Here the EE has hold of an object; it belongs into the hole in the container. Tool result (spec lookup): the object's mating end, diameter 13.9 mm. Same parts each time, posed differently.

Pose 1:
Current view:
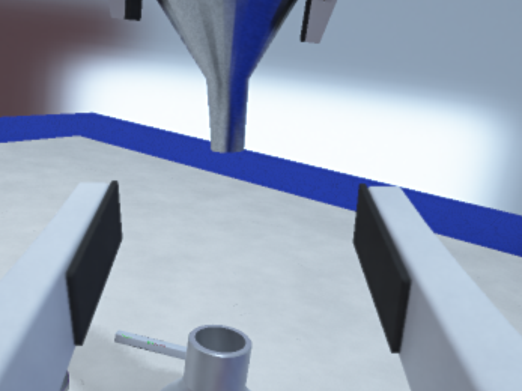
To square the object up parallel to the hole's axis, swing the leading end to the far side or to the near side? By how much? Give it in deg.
0°
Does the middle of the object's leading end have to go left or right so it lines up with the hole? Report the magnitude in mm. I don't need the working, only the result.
6 mm right
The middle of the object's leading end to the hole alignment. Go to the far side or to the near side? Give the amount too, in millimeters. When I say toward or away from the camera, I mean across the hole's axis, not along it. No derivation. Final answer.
0 mm
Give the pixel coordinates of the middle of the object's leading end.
x=227, y=149
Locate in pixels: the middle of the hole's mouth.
x=220, y=339
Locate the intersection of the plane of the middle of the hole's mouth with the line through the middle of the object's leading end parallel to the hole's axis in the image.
x=203, y=336
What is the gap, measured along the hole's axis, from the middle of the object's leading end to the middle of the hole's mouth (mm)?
69

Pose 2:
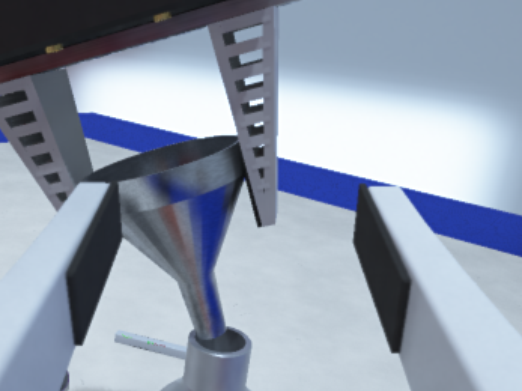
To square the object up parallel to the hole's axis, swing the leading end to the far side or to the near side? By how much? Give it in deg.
0°
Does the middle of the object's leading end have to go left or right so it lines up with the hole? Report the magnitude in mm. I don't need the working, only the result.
3 mm right
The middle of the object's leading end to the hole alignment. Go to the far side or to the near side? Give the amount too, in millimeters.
0 mm
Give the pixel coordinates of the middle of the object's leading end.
x=211, y=331
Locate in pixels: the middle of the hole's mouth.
x=220, y=339
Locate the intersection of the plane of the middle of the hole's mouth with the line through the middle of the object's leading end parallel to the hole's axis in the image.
x=210, y=337
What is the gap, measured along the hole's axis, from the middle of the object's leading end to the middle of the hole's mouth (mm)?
2

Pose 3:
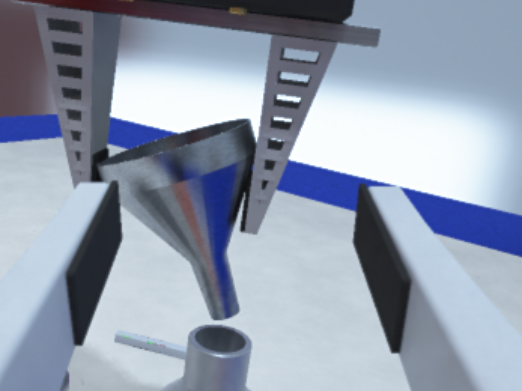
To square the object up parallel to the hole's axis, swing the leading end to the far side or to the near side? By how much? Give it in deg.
2° to the far side
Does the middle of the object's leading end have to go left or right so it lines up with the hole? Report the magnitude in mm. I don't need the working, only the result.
0 mm
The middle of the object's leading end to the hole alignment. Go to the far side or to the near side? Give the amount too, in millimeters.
5 mm to the near side
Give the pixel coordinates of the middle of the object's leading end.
x=225, y=313
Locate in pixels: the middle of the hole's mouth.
x=220, y=339
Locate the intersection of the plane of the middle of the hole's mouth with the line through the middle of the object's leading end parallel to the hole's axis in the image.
x=222, y=332
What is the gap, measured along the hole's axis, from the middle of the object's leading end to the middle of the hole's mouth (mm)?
8

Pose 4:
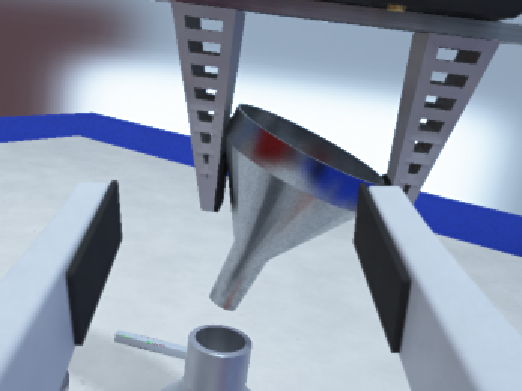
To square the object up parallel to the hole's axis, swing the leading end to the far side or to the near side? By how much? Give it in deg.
2° to the near side
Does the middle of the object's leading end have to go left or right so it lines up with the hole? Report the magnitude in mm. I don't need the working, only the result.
1 mm right
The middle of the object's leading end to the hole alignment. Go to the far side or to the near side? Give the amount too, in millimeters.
4 mm to the near side
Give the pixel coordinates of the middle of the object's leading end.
x=222, y=301
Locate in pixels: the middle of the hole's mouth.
x=220, y=339
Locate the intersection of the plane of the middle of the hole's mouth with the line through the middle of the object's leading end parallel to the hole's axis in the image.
x=218, y=333
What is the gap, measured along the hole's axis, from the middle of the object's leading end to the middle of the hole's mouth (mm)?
13

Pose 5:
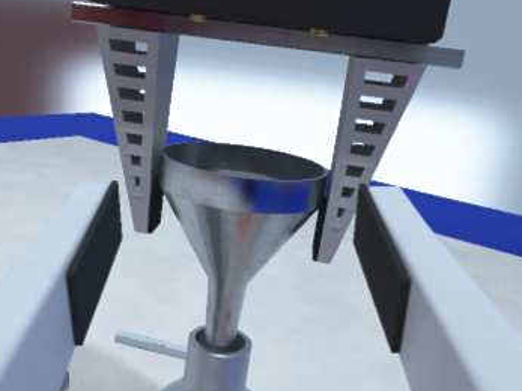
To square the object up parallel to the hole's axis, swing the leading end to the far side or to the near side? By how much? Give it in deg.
0°
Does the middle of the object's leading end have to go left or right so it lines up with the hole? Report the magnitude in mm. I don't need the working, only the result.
0 mm
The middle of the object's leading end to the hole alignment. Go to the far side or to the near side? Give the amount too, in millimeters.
2 mm to the far side
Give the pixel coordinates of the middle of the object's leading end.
x=219, y=338
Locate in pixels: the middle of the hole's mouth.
x=220, y=339
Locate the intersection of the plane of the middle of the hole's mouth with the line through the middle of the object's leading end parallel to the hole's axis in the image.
x=219, y=342
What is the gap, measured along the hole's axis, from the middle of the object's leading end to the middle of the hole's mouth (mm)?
1

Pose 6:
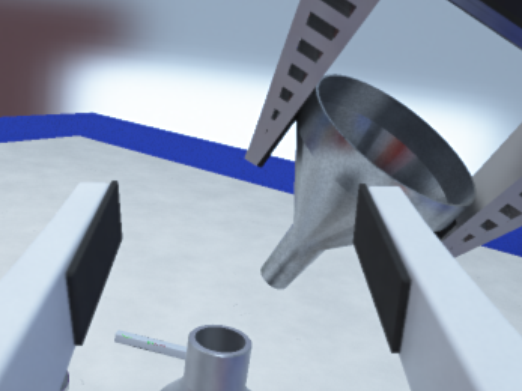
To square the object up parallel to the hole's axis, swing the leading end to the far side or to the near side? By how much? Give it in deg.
20° to the near side
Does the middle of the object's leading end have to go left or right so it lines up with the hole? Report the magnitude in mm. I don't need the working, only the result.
15 mm left
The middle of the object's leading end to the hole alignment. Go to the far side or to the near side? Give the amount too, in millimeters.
1 mm to the far side
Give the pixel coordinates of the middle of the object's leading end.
x=274, y=276
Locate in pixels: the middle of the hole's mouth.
x=220, y=339
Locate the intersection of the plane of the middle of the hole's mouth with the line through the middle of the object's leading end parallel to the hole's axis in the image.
x=262, y=347
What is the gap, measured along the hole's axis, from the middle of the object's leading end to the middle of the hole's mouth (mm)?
28

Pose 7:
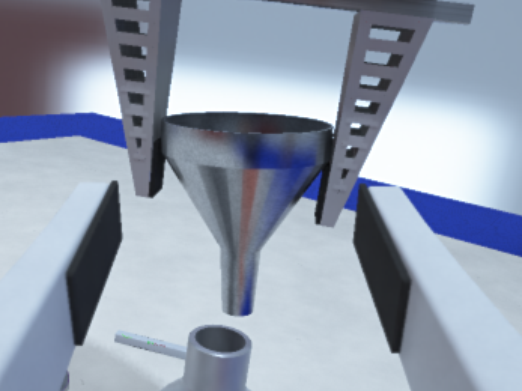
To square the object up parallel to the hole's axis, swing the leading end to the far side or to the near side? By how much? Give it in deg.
1° to the far side
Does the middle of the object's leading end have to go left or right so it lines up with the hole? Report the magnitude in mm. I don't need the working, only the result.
5 mm left
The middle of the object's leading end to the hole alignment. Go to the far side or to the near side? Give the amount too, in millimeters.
3 mm to the far side
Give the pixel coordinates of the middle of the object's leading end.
x=237, y=309
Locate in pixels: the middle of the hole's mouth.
x=220, y=339
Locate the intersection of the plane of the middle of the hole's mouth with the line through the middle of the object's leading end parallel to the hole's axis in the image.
x=232, y=345
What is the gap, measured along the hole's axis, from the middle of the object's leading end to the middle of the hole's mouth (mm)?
14

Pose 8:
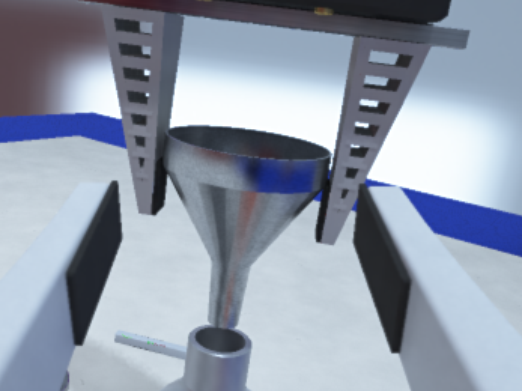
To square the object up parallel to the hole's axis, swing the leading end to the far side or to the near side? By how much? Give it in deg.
0°
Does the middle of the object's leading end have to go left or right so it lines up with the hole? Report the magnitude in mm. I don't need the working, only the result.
0 mm
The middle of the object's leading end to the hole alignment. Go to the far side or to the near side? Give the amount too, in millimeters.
0 mm
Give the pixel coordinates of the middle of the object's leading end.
x=223, y=321
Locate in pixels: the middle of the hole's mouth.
x=220, y=339
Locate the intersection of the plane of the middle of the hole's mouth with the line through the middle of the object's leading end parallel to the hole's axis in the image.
x=220, y=339
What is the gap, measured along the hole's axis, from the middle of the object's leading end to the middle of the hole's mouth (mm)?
7
